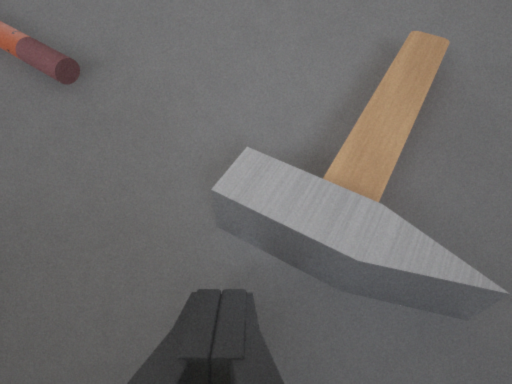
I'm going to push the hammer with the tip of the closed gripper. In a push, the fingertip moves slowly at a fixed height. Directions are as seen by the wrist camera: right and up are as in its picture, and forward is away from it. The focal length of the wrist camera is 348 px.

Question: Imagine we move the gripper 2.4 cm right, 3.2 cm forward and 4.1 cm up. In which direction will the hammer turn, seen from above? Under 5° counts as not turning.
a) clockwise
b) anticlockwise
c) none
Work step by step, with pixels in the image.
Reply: The push goes from (222, 315) to (284, 195).
In the image, it goes mostly up.
The center of mass is at (328, 216). Projected to the push's height, it's at (327, 220).
The push's line passes left of the center of mass.
Pushing up, left of the center of mass, turns it clockwise.
Answer: a

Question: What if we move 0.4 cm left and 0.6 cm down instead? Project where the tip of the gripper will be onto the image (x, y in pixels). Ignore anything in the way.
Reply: (210, 334)

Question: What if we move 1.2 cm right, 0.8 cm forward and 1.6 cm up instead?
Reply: (257, 264)

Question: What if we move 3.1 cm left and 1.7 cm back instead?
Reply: (114, 335)
